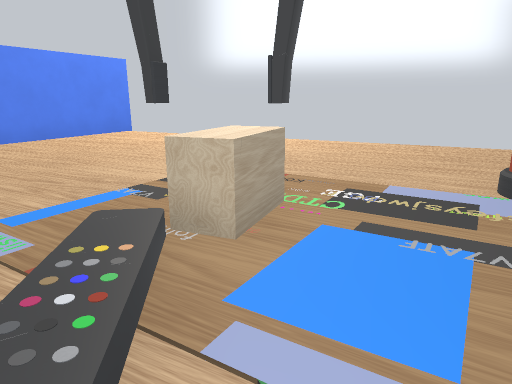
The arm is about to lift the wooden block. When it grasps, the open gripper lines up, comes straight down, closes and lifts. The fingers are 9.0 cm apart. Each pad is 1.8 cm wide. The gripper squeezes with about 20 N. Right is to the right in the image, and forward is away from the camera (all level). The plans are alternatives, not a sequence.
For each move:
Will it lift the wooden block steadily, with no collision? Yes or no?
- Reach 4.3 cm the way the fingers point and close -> Yes
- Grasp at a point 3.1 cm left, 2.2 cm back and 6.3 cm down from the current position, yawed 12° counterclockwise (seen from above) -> No
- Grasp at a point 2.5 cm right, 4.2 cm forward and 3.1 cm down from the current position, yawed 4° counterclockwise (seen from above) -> Yes
